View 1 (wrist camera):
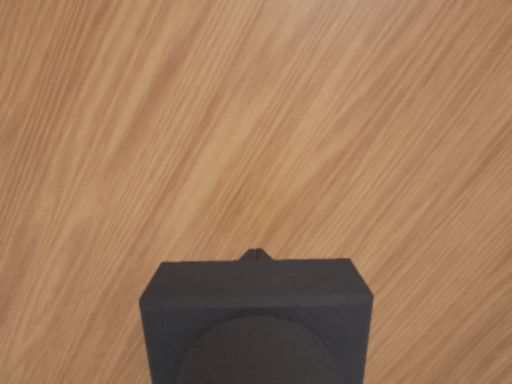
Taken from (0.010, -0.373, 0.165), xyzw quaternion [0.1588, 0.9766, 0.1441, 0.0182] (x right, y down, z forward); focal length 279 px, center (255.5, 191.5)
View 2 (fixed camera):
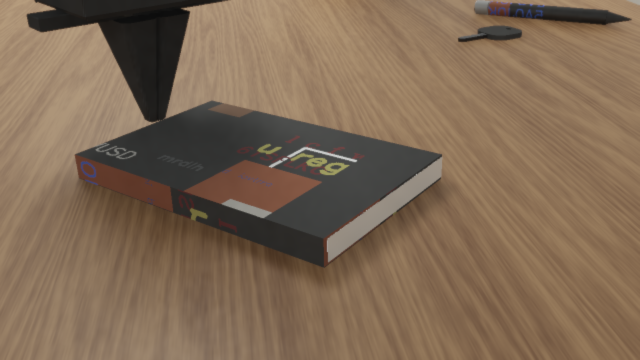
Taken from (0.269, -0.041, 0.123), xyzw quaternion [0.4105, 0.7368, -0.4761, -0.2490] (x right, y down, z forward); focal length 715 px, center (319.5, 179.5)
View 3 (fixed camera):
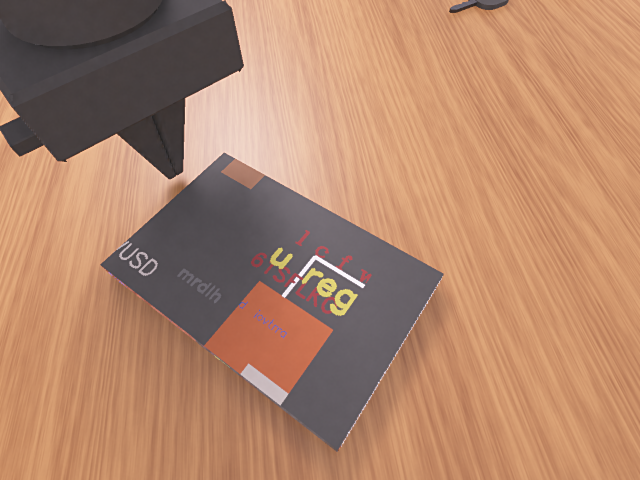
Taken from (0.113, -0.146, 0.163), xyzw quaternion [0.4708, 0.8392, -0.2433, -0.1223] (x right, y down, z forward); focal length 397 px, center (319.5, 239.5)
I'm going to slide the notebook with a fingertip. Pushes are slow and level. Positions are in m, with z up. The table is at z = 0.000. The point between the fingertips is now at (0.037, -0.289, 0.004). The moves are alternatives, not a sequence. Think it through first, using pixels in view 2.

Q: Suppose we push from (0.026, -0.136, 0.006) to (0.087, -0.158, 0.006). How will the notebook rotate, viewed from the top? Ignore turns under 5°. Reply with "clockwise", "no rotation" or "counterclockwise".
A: Center of mass: (256, 166)
Path: (458, 172) to (328, 223)
Looking along the push, its line passes 0.058 m left of the center of mass.
Pushing on the left turns it clockwise.
Answer: clockwise

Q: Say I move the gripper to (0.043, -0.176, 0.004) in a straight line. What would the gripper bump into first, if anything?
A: Path of the gripper's tip: (155, 119) to (349, 171)
Height above the table: 0.004 m to 0.004 m
After 0.012 m, a finger hits the notebook at (184, 111).
Answer: The notebook

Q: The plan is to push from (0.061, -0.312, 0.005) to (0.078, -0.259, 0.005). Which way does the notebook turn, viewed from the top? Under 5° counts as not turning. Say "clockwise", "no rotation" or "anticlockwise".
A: Center of mass: (256, 166)
Path: (84, 125) to (138, 159)
Looking along the push, its line passes 0.032 m right of the center of mass.
Pushing on the right turns it counterclockwise.
Answer: anticlockwise
